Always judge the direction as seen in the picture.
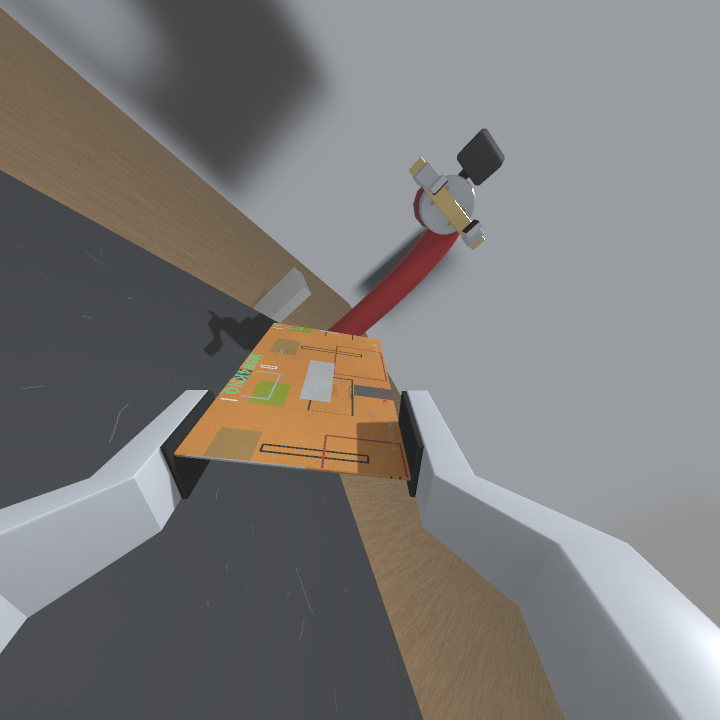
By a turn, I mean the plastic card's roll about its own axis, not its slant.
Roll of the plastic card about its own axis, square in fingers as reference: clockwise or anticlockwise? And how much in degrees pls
Clockwise, 9.2°
